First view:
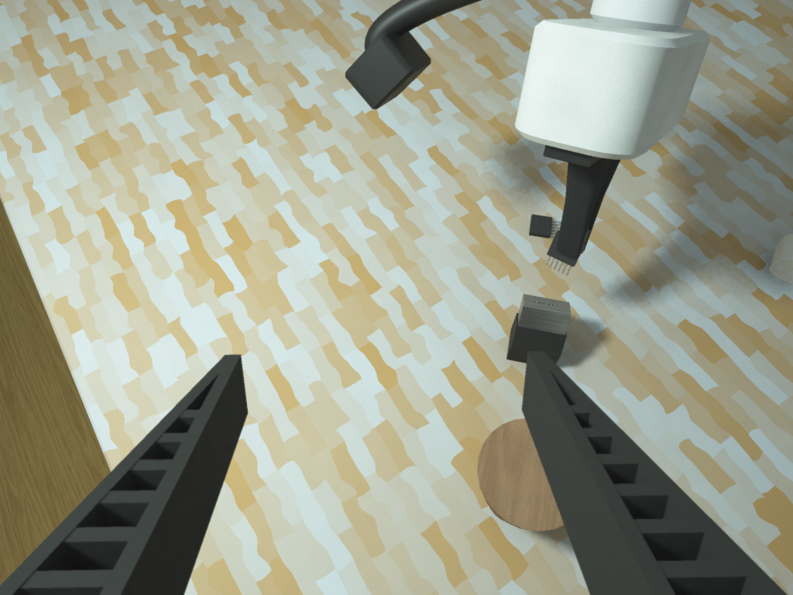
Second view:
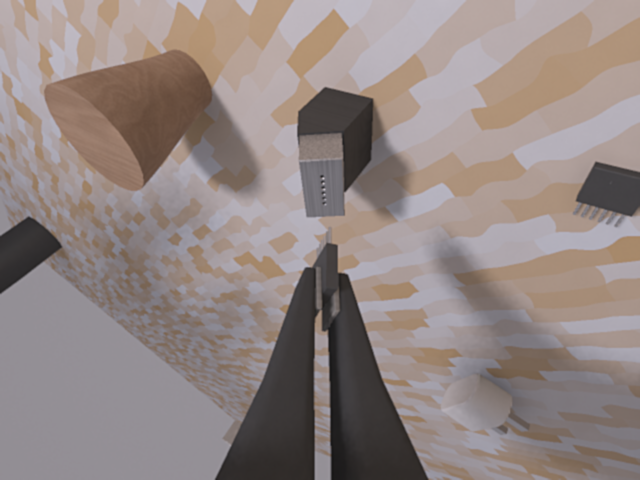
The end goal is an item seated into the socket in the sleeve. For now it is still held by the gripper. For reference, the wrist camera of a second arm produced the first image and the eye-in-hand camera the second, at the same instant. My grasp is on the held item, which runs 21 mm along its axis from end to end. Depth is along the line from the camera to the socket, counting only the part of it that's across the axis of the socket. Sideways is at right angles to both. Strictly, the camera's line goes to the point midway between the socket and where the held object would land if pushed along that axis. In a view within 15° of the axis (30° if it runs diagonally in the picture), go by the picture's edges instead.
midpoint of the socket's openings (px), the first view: [546, 303]
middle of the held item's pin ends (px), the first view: [556, 270]
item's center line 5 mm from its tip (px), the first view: [559, 262]
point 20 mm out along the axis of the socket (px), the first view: [555, 273]
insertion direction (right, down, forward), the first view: [-0.10, 0.86, 0.50]
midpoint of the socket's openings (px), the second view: [323, 190]
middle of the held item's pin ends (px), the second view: [323, 238]
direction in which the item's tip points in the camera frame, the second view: [0.01, -0.84, 0.54]
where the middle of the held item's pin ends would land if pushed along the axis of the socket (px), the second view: [323, 190]
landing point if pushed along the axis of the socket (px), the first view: [546, 303]
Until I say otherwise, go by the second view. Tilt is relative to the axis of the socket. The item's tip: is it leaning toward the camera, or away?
toward
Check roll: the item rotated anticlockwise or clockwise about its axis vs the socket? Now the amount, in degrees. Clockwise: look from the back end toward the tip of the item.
clockwise, 21°
